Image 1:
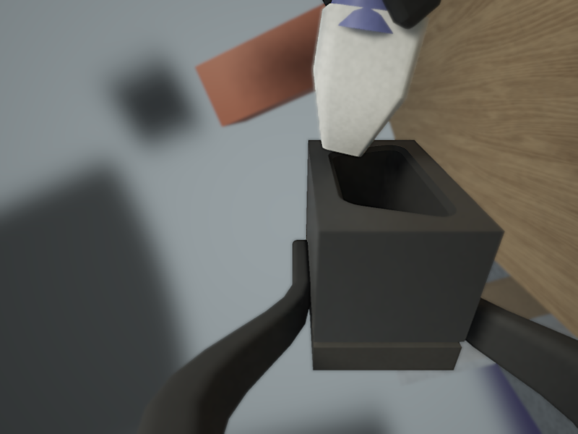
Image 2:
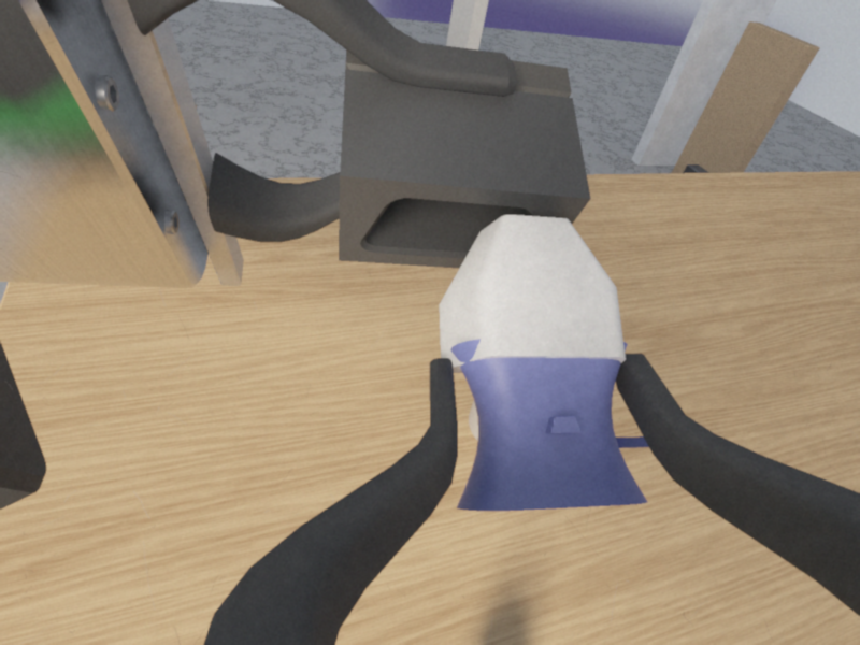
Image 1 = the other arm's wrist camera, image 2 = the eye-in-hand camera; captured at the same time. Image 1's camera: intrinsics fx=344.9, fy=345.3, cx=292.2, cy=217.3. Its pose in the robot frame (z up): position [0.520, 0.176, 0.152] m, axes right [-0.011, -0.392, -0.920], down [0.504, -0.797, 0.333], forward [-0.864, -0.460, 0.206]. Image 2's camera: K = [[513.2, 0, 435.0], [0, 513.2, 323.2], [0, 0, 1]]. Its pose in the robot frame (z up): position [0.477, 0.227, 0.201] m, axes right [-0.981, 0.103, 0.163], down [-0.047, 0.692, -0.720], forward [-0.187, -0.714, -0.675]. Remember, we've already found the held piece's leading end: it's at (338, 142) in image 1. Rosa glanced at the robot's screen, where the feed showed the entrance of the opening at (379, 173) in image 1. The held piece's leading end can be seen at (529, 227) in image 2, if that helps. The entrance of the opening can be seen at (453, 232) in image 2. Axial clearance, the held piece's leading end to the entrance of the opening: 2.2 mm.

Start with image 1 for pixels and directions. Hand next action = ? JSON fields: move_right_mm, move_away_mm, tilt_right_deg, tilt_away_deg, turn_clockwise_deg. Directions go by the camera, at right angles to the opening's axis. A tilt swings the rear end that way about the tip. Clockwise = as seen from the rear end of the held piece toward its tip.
{"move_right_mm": 9.2, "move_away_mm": -11.0, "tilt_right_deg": -7, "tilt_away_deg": -3, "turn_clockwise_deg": -1}
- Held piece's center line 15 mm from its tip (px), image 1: (353, 72)
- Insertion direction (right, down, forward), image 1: [0.00, 0.86, 0.50]
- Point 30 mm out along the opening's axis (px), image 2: (461, 381)
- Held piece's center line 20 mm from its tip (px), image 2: (537, 332)
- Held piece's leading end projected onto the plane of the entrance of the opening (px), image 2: (527, 216)
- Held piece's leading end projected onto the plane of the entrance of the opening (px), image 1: (338, 151)
